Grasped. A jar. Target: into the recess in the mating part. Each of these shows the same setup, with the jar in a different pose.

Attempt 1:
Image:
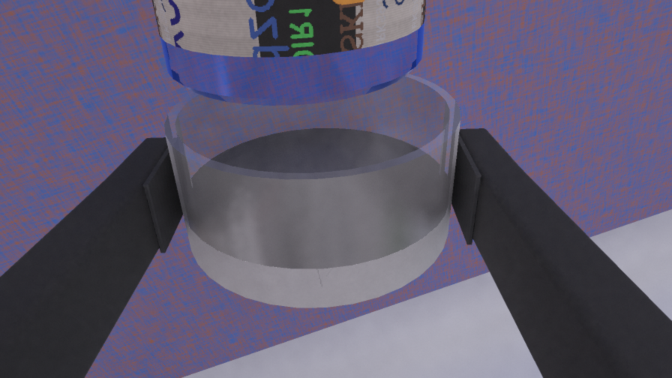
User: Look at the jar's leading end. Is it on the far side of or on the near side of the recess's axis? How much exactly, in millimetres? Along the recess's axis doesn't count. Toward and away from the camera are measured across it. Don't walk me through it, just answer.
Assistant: Near side, 0.1 mm
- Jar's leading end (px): [296, 62]
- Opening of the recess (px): [313, 107]
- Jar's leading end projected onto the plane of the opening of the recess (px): [299, 108]

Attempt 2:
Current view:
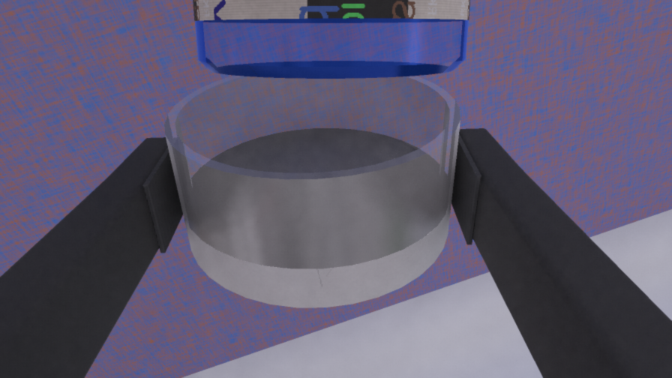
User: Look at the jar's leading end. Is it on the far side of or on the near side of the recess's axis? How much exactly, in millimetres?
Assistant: Near side, 5.3 mm
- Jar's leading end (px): [332, 67]
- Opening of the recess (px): [313, 107]
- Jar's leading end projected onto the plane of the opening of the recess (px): [333, 115]

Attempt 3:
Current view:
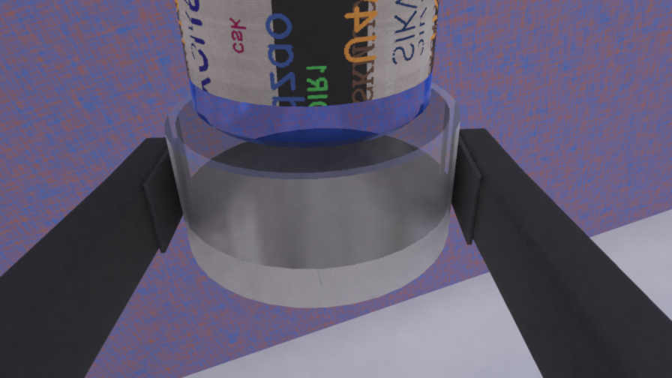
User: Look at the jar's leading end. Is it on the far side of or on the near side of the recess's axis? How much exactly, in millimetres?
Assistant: Far side, 3.0 mm
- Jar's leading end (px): [312, 100]
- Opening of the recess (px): [313, 107]
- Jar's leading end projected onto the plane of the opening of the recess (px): [312, 102]

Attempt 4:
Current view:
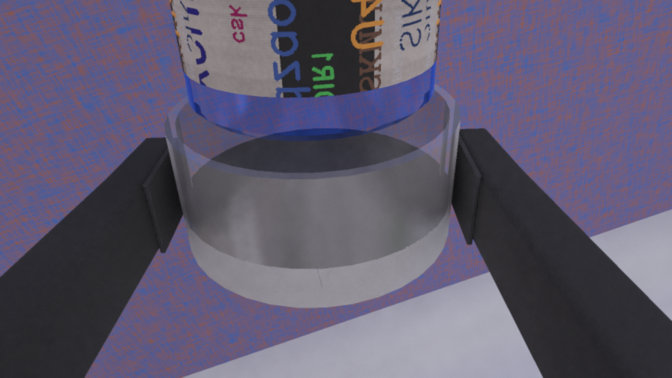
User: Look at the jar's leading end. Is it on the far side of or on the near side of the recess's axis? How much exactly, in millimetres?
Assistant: 0.0 mm
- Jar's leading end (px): [312, 92]
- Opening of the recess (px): [313, 107]
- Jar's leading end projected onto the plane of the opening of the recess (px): [313, 107]

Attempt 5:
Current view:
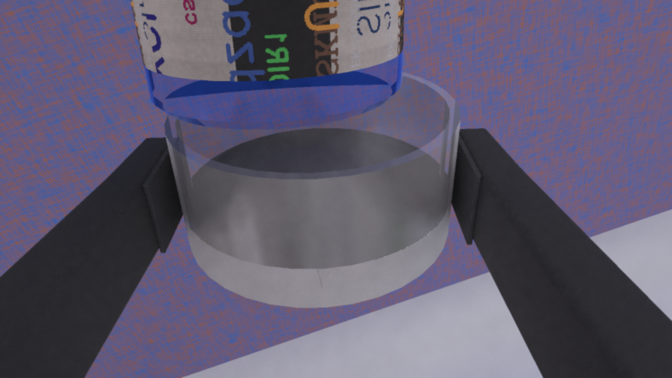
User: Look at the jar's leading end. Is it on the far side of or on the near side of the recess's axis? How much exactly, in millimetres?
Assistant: Near side, 0.9 mm
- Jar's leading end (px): [279, 91]
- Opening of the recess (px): [313, 107]
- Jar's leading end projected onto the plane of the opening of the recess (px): [281, 110]

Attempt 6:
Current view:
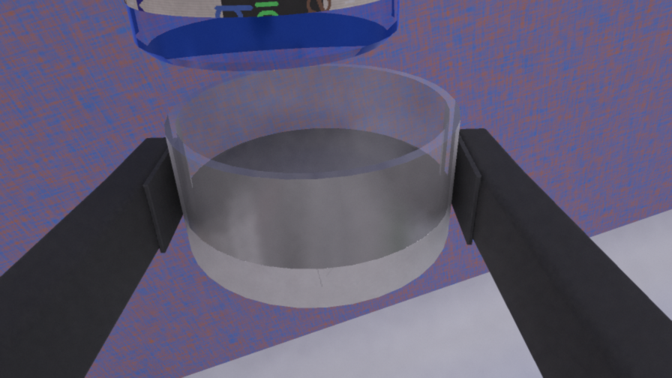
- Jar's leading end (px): [270, 35]
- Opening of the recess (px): [313, 107]
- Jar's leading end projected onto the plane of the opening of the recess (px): [277, 108]

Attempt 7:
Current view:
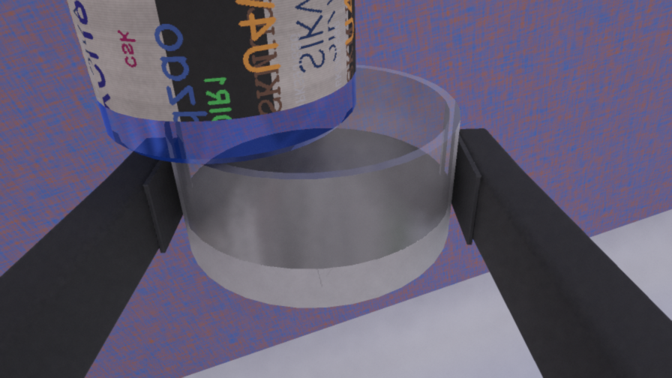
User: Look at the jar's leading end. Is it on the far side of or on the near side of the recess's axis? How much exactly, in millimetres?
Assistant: Near side, 0.7 mm
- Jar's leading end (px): [236, 111]
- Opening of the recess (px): [313, 107]
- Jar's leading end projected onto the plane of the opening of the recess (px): [236, 114]

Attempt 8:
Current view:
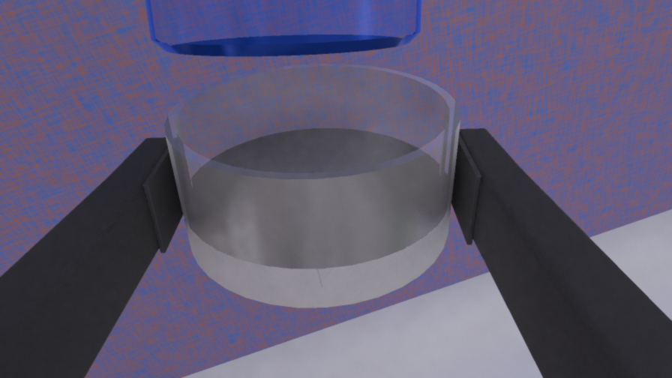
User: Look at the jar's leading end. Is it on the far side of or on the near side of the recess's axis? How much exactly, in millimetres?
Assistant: Near side, 2.9 mm
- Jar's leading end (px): [289, 43]
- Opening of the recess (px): [313, 107]
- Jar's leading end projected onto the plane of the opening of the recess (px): [294, 113]
